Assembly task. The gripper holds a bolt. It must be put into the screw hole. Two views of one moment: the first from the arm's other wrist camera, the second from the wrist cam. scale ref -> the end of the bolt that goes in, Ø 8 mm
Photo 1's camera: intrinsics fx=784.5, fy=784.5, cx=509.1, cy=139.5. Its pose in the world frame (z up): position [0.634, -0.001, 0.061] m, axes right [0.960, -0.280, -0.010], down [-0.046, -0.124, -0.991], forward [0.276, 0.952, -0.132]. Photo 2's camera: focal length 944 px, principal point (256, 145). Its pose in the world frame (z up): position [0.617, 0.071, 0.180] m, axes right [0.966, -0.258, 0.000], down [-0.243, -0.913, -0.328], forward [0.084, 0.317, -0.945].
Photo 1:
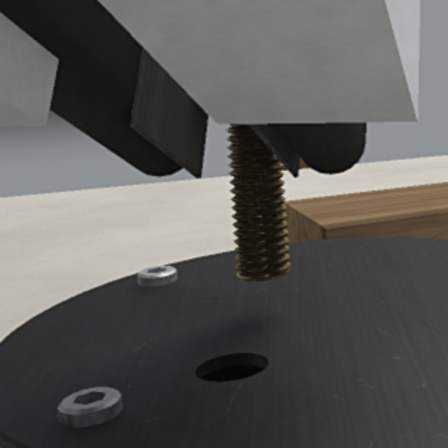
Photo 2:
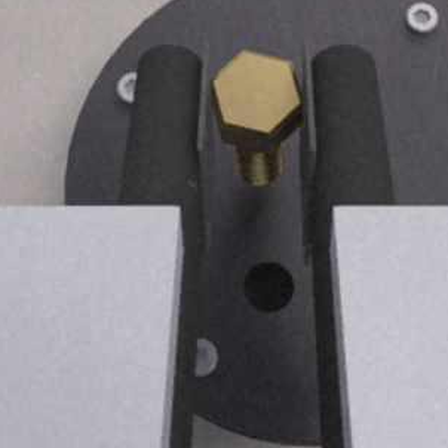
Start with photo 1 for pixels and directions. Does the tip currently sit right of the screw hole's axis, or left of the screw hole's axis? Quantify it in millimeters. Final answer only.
4.7 mm right
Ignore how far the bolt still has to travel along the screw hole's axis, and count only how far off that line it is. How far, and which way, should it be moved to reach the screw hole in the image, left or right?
4.7 mm left
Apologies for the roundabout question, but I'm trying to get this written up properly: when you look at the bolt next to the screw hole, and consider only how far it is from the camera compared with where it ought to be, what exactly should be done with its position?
Move it closer to the camera
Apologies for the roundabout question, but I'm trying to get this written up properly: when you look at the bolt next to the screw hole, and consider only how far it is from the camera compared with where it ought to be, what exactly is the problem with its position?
It's too far from the camera
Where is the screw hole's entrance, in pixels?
(232, 366)
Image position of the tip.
(263, 274)
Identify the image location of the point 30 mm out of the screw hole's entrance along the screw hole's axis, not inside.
(218, 131)
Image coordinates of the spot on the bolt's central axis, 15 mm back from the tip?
(257, 176)
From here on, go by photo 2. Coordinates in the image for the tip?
(259, 164)
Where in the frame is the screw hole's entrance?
(268, 286)
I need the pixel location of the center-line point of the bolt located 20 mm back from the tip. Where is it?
(257, 123)
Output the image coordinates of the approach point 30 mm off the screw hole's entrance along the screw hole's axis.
(271, 247)
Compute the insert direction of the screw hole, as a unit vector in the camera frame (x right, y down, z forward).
[0.00, 0.33, 0.94]
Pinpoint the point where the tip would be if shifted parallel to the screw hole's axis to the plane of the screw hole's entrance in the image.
(259, 174)
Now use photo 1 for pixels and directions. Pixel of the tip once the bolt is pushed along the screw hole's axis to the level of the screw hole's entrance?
(265, 311)
